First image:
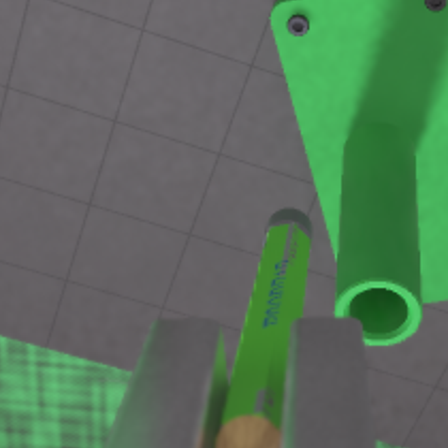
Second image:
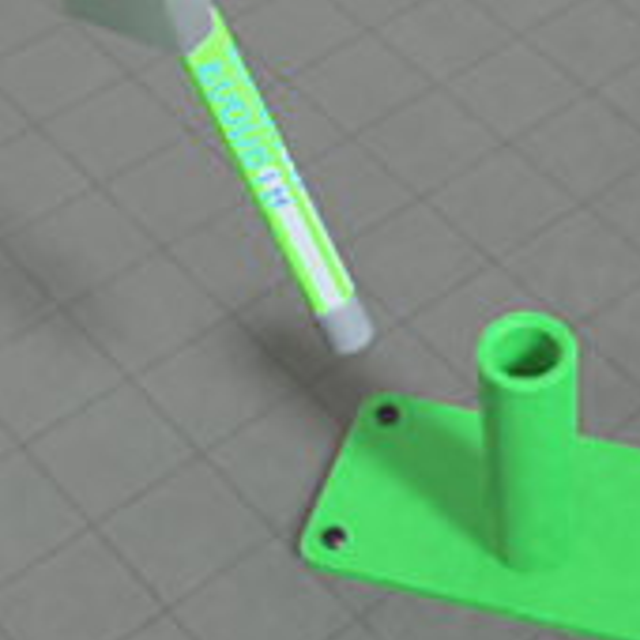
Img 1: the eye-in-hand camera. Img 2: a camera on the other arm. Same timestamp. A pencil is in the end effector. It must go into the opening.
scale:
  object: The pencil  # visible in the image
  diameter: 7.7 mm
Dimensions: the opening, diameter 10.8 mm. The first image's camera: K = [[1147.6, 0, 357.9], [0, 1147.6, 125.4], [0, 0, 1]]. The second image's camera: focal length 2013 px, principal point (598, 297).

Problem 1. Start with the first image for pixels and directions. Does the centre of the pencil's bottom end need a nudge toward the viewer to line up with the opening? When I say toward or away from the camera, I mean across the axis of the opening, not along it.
no

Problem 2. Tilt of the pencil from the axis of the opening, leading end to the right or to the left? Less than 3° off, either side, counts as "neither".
neither

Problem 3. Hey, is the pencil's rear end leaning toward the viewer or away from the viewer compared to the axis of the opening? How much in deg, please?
21° toward

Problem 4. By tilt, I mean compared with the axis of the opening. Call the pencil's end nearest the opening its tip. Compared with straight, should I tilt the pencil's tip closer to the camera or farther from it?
Closer to the camera.

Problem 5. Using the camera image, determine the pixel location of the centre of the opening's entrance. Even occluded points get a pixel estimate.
(378, 314)

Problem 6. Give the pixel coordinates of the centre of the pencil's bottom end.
(289, 229)

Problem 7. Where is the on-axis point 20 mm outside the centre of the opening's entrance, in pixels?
(377, 394)

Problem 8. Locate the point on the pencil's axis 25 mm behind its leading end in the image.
(281, 275)

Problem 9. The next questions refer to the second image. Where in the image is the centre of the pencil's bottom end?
(352, 342)

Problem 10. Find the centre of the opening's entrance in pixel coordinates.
(525, 349)

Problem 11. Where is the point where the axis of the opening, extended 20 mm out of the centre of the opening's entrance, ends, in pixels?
(522, 265)

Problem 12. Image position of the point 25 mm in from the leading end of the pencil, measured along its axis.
(289, 217)

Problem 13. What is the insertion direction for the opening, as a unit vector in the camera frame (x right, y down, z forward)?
[0.00, 0.65, 0.76]

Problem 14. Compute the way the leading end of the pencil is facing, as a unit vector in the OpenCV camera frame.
[0.30, 0.75, 0.59]

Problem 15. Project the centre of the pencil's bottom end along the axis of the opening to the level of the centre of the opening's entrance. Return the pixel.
(355, 362)

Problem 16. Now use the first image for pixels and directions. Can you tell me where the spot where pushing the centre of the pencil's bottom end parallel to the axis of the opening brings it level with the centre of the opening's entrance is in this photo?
(291, 211)
